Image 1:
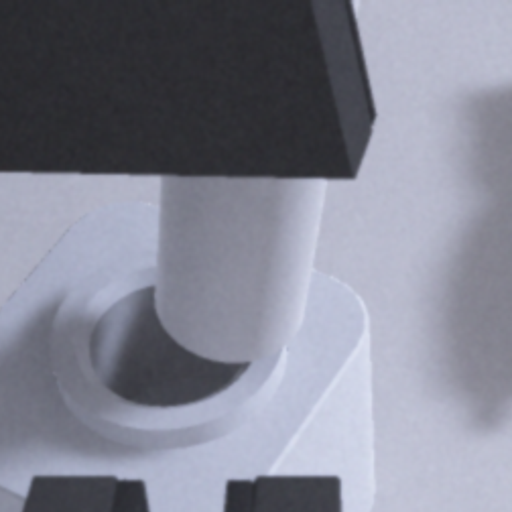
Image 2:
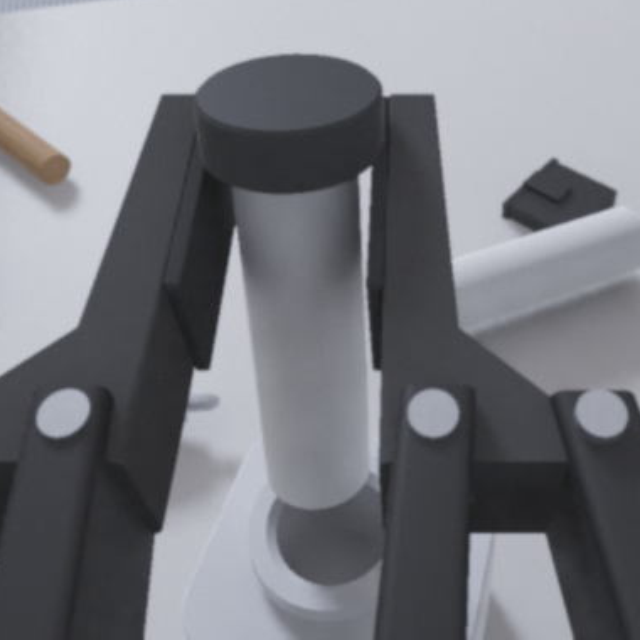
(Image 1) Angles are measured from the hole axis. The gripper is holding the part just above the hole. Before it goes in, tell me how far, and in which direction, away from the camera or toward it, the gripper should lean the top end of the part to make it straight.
4 degrees, away from the camera
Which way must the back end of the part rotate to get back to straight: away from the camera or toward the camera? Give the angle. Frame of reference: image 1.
Away from the camera, 4°
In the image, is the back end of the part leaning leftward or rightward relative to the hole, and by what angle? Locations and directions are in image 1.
Rightward, 9°
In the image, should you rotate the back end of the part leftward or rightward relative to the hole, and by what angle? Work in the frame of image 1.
Leftward, 9°
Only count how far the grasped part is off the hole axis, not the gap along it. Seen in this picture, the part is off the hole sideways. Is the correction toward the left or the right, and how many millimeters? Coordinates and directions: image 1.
Toward the left, 7 mm
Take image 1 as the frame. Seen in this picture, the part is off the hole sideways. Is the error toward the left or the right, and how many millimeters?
Toward the right, 7 mm
